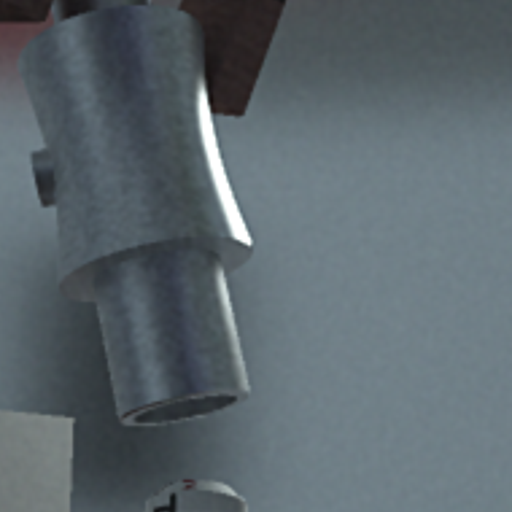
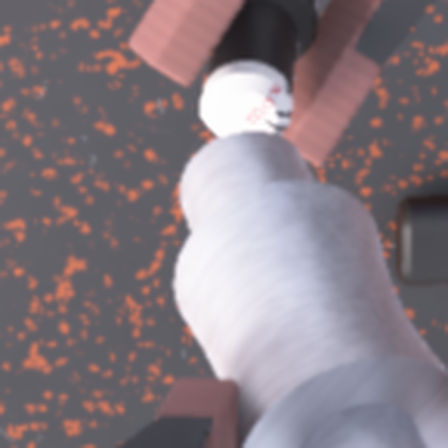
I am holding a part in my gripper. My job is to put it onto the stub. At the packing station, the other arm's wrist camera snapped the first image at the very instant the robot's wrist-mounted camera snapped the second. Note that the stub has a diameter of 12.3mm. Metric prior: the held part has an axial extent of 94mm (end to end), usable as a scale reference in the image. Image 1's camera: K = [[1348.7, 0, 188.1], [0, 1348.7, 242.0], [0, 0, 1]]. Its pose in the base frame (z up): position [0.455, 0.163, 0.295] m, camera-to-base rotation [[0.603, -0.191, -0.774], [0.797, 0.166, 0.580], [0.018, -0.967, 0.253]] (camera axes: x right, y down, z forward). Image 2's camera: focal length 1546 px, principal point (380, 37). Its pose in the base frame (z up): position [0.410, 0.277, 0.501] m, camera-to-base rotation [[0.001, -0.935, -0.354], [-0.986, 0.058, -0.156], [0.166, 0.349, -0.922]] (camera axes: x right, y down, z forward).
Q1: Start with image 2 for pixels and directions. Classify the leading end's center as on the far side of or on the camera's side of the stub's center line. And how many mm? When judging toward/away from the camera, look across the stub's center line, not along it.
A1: 2.3 mm to the far side
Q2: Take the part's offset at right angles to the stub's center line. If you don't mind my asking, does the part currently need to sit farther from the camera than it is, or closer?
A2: closer
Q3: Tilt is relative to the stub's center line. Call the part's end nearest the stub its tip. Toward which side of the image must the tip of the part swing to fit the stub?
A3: Right
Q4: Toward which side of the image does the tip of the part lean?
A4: Left
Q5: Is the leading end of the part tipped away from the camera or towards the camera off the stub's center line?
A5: away
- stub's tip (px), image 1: (196, 491)
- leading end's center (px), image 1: (185, 409)
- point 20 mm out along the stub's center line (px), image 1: (201, 340)
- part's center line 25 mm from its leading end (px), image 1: (146, 223)
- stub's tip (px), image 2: (245, 118)
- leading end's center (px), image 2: (243, 182)
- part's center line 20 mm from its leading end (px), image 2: (282, 275)
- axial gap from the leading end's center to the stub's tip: 11.2 mm
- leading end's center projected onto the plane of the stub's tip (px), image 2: (249, 133)
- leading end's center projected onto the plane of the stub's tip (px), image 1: (182, 495)
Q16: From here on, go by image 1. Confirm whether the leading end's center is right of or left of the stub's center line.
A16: left
